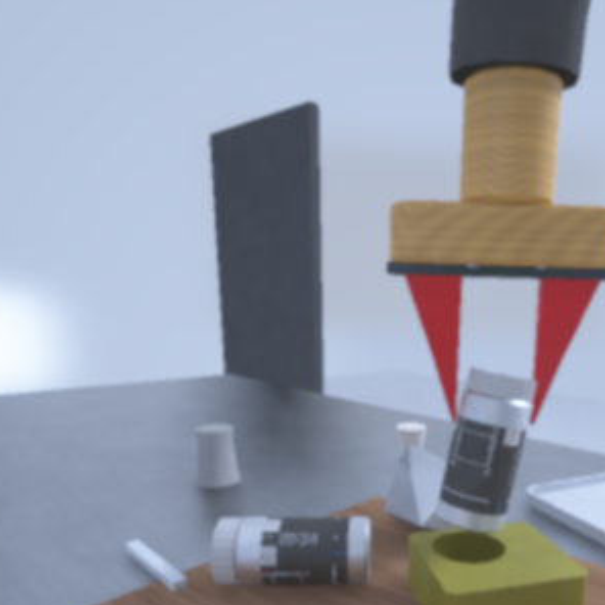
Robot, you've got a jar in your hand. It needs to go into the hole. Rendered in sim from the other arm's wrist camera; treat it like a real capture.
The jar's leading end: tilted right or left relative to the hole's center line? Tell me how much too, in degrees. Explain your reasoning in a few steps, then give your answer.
Leading end at (468, 521)
50 mm back along its center line: (488, 438)
If it were straight, that would be at (472, 438)
The difference has a component of 15.4 px right
At about 1.79 px/mm, that's 15.4 / 1.79 = 8.6 mm
Its rear end leans asin(8.6 / 50) = 10° that way, so its leading end points left
Final answer: 10° left

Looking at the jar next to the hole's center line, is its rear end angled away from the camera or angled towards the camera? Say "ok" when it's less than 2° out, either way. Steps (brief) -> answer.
If it were straight, the jar would be seen about 67° from end-on
It's seen about 74° from end-on
Its rear end leans 74 - 67 = 7° away from the camera, so its leading end points towards the camera
Final answer: away

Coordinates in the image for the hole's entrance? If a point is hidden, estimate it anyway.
(468, 546)

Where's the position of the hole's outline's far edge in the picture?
(469, 531)

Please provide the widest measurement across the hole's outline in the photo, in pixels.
74

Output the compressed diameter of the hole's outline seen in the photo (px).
32

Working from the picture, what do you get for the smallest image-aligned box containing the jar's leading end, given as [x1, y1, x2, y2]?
[438, 511, 498, 533]

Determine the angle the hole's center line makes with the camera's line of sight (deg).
65

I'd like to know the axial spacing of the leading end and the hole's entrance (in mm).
12.9

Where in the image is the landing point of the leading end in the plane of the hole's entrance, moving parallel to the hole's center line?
(467, 542)

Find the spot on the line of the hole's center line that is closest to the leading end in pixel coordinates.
(469, 525)
